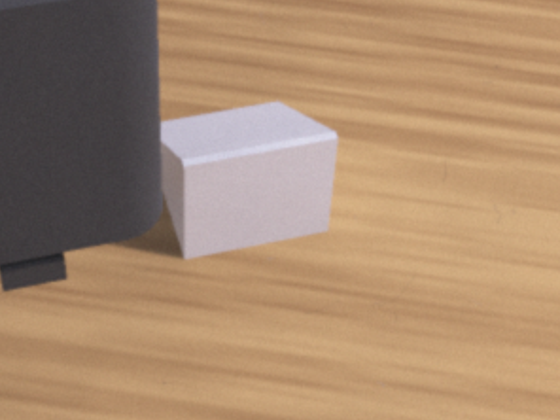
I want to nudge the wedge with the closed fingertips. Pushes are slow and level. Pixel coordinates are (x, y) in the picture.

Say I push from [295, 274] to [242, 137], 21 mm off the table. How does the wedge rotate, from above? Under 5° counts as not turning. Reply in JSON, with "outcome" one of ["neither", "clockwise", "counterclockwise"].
{"outcome": "neither"}
